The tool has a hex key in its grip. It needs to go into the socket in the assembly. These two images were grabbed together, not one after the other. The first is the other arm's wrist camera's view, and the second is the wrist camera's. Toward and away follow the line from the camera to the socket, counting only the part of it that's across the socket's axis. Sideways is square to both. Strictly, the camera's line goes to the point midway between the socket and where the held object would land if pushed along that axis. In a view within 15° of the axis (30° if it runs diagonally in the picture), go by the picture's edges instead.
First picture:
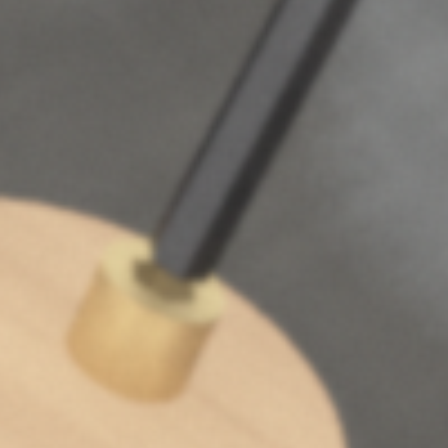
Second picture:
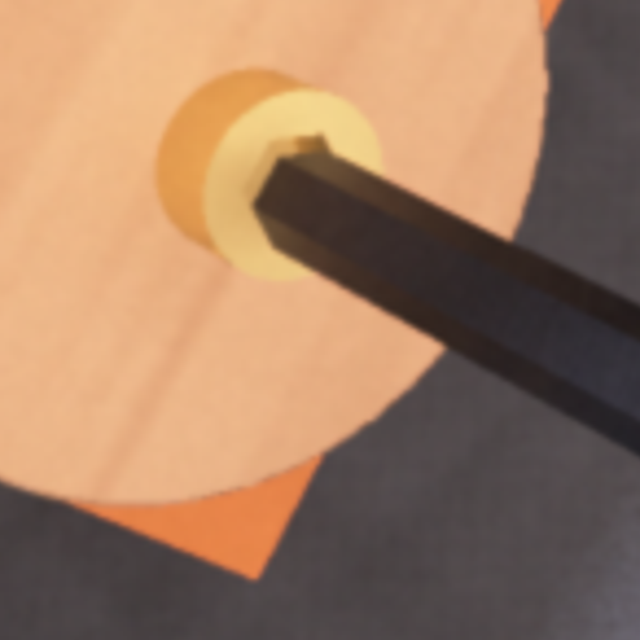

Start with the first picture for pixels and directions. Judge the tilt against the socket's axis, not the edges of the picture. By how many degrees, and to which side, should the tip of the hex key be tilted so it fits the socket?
2° to the right
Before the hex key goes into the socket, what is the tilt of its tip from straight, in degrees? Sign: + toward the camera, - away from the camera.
+7°
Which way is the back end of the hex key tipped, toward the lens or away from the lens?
Away from the lens
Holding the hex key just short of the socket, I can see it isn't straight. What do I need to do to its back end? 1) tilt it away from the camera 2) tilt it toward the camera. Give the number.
2
